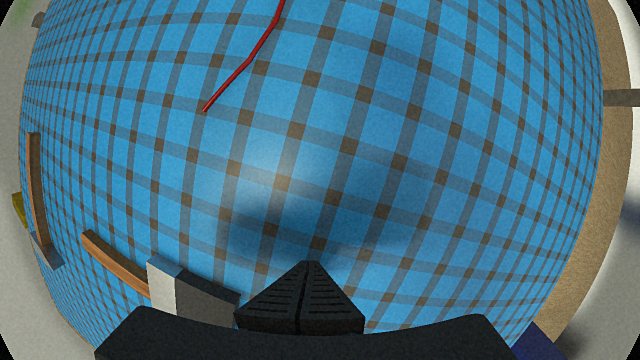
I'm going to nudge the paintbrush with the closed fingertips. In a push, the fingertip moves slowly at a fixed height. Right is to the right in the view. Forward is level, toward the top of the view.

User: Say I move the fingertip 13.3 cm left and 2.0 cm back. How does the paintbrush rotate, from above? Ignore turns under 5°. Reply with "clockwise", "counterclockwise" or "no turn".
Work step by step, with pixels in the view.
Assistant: The push goes from [309, 269] to [143, 269].
In the view, it goes mostly left.
The center of mass is at [161, 294].
The push's line passes above the center of mass.
Pushing left, above the center of mass, turns it counterclockwise.
Answer: counterclockwise

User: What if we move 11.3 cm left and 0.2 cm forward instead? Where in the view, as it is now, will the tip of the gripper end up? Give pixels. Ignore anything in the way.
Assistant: [151, 248]
